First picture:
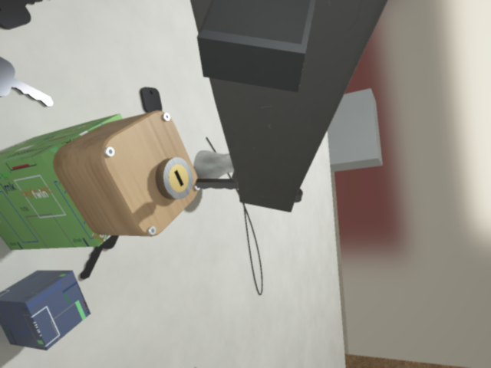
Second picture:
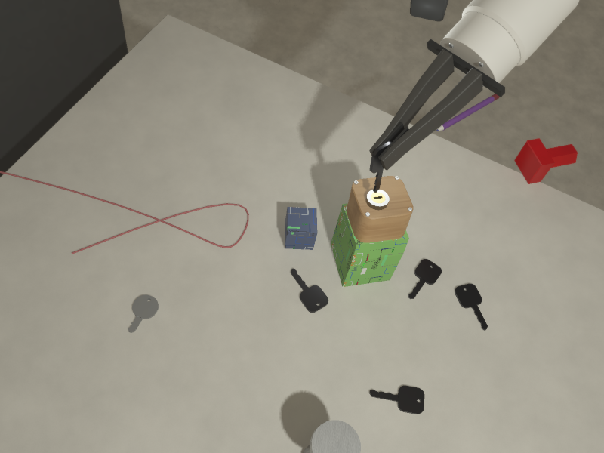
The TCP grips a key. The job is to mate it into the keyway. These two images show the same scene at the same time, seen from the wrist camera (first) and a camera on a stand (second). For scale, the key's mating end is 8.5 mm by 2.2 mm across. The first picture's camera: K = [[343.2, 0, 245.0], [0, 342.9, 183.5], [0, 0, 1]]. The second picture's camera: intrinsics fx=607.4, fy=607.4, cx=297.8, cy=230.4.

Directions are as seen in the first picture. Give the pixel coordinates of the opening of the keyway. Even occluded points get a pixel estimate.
(178, 178)
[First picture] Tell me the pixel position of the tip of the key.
(197, 184)
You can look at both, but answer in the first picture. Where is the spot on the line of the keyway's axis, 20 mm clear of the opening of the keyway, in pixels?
(208, 175)
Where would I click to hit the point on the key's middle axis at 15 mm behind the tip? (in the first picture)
(218, 184)
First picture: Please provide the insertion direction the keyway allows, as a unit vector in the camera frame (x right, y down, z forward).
[-0.84, 0.06, 0.53]
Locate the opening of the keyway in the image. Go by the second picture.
(378, 197)
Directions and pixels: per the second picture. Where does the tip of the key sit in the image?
(375, 192)
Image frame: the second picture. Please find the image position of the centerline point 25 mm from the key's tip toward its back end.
(379, 172)
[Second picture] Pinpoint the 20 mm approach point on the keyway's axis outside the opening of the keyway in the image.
(382, 183)
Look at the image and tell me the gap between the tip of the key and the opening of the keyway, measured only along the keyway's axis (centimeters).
1.0
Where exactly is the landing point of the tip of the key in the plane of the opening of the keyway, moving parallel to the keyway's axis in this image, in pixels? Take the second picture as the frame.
(373, 198)
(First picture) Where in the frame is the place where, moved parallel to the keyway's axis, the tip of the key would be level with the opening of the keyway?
(183, 185)
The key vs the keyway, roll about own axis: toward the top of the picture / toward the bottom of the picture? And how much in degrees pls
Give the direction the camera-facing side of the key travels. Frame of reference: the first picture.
30° down
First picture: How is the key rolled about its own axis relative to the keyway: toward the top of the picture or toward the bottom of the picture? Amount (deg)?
30° down
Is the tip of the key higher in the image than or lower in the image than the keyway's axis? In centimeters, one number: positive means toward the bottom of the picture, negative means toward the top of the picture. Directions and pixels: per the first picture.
0.4
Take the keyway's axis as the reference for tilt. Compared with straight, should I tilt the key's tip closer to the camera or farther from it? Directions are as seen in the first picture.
Closer to the camera.
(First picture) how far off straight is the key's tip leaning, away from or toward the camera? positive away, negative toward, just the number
+5°
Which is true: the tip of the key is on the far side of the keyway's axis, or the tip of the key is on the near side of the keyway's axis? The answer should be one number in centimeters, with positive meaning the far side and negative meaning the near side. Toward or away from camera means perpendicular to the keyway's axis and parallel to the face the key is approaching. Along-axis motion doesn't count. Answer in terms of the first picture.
0.3
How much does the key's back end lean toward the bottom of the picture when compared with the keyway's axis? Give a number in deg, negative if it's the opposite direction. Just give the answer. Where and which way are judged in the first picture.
4
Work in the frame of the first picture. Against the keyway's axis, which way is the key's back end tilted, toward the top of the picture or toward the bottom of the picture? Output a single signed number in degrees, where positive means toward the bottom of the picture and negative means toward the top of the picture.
4
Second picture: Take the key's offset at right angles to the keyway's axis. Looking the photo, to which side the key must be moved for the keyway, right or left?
Right
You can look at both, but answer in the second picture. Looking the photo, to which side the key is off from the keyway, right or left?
Left
